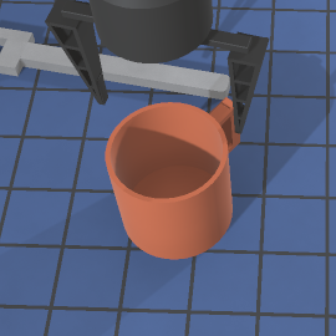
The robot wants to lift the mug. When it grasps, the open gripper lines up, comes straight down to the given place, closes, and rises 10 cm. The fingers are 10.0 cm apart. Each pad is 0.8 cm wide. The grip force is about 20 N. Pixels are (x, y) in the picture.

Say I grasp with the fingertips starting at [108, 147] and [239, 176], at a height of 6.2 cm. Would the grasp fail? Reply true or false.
false
